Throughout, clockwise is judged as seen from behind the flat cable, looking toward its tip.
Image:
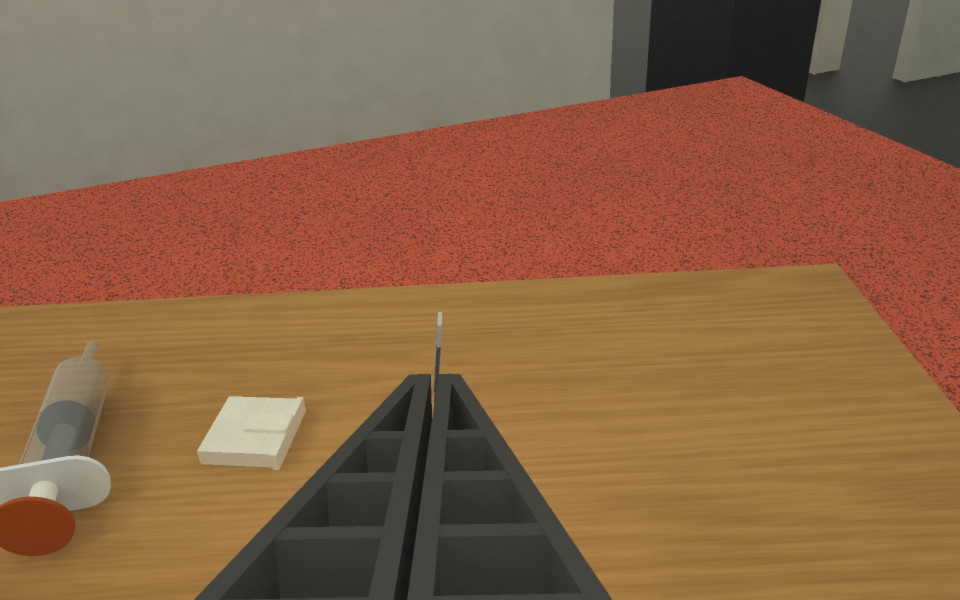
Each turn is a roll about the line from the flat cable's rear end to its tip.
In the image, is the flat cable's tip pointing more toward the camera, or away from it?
away
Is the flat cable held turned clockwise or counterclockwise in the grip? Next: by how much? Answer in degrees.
clockwise, 5°
